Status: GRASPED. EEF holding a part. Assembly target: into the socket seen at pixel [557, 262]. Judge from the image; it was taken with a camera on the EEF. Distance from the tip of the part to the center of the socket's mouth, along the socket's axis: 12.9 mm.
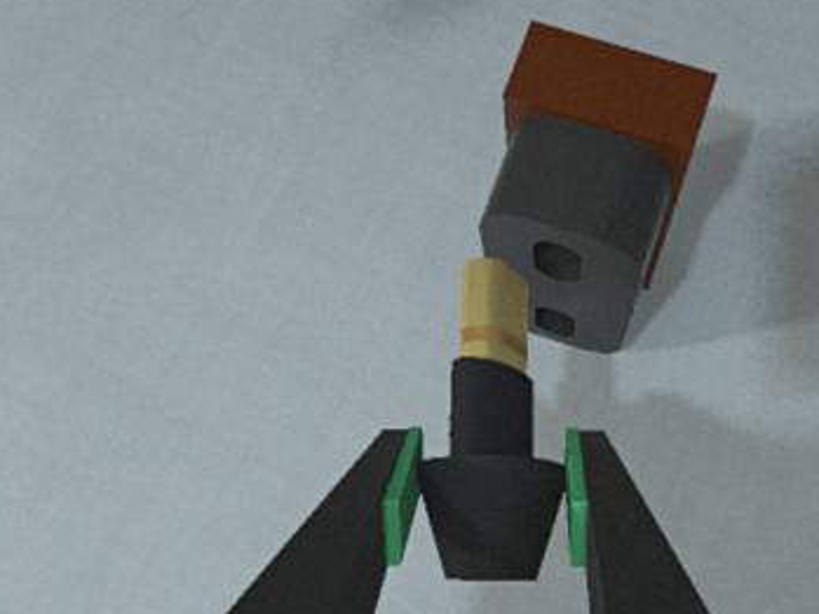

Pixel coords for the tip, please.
[496, 274]
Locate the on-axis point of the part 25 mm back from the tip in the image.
[493, 413]
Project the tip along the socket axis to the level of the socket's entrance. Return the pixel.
[519, 209]
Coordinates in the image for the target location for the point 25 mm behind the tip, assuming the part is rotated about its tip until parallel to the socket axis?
[447, 405]
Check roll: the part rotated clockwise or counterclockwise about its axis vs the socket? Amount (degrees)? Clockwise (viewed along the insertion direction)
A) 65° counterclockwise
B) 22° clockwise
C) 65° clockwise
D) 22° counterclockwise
D
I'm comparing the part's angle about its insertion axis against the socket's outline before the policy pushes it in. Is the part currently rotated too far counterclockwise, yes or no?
Yes.
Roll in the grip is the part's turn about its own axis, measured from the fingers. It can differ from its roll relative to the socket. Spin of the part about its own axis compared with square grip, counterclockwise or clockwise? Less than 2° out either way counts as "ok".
Counterclockwise
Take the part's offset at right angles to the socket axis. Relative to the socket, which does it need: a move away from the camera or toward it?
away
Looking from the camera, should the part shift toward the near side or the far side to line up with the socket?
Far side
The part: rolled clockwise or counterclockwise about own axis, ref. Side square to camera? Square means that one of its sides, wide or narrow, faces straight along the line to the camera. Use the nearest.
Counterclockwise
